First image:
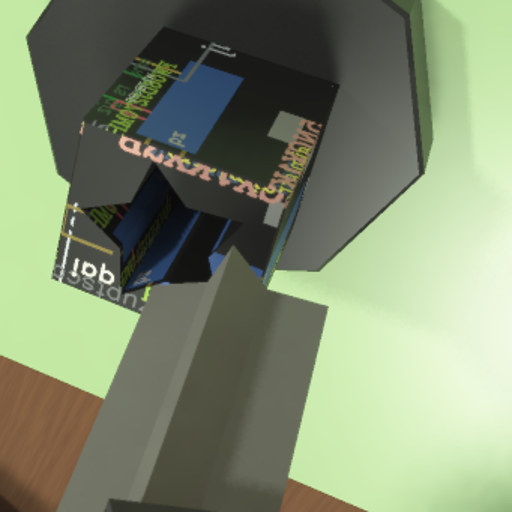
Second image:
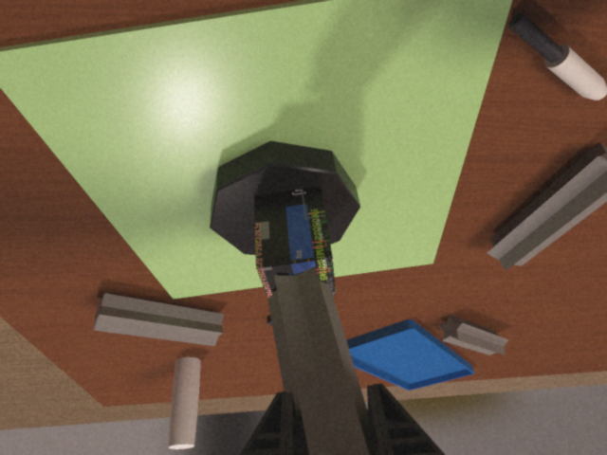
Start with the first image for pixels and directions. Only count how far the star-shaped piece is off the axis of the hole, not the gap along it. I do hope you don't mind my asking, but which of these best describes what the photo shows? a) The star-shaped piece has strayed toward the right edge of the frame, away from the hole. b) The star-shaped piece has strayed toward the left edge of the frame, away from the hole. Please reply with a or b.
a
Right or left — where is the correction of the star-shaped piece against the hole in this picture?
Left
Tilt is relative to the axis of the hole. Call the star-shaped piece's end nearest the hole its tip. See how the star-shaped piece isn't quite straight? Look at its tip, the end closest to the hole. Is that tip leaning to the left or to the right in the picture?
Left
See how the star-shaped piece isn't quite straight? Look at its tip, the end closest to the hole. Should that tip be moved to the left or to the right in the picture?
Right
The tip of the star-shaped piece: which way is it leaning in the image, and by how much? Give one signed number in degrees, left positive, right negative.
5°
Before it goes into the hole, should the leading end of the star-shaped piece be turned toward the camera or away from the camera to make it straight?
away
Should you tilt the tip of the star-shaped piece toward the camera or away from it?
away
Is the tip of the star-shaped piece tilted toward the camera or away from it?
toward
